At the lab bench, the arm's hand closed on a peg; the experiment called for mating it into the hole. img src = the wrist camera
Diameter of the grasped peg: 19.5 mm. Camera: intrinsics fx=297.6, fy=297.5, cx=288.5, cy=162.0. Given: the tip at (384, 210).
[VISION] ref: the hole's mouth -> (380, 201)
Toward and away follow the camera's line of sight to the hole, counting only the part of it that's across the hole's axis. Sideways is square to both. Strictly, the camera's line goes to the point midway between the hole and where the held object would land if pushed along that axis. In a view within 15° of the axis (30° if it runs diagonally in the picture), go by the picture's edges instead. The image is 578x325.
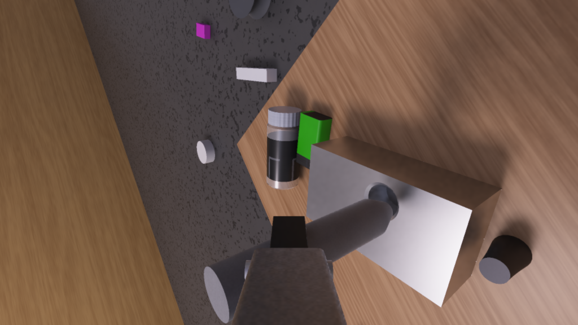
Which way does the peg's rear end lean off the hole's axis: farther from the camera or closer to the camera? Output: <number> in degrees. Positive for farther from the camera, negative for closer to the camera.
0
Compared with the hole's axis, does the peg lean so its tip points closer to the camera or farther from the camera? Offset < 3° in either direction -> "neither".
neither
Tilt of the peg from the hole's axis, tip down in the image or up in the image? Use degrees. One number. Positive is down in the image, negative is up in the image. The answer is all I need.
1
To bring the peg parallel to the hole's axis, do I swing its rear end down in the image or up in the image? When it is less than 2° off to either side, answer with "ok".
ok
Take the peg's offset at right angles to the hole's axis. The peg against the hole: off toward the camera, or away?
toward the camera
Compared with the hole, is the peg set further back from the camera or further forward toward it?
Further forward
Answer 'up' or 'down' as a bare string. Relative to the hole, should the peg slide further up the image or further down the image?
up
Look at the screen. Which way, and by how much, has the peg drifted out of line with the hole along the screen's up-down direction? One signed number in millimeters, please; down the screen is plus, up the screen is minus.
+5 mm
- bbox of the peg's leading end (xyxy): [376, 201, 392, 219]
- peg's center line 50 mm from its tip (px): (315, 245)
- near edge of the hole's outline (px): (393, 195)
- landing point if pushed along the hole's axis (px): (396, 204)
